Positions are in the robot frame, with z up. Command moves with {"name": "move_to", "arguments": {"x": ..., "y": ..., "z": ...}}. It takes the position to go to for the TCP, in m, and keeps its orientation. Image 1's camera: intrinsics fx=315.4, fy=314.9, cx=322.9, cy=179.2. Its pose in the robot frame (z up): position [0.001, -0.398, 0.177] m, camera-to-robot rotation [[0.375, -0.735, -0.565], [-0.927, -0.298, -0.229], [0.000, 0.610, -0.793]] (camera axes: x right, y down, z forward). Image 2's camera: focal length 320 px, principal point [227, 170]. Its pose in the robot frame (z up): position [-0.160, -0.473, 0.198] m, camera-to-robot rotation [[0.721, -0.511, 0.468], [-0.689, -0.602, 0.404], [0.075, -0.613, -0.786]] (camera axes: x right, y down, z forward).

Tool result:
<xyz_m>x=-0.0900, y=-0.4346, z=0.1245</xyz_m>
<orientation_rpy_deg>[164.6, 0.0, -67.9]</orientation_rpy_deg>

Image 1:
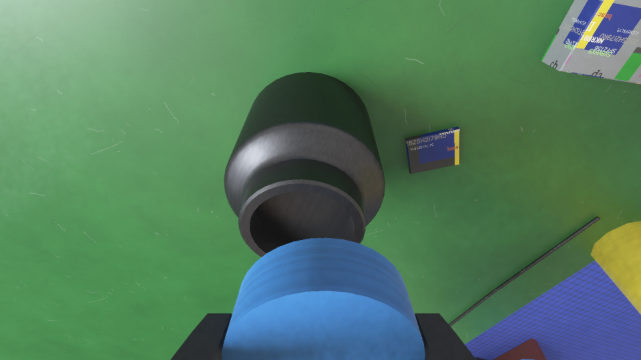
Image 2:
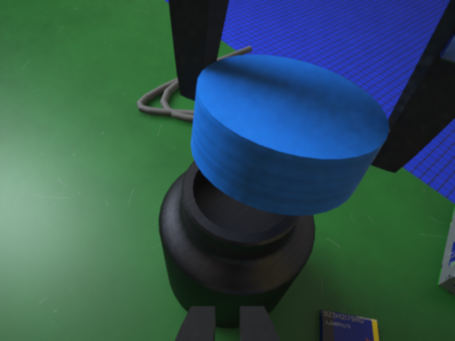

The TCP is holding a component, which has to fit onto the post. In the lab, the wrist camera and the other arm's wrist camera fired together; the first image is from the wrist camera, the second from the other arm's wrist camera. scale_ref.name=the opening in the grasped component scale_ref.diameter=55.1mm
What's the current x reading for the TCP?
-0.0900 m
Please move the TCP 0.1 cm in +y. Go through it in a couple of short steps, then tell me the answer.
Now at x=-0.0900, y=-0.4346, z=0.1245
Move by x=0.0000, y=0.0010, z=0.0000
x: -0.0900 + 0.0000 = -0.0900
y: -0.4346 + 0.0010 = -0.4336
z: 0.1245 + 0.0000 = 0.1245
Answer: {"name": "move_to", "arguments": {"x": -0.0900, "y": -0.4336, "z": 0.1245}}
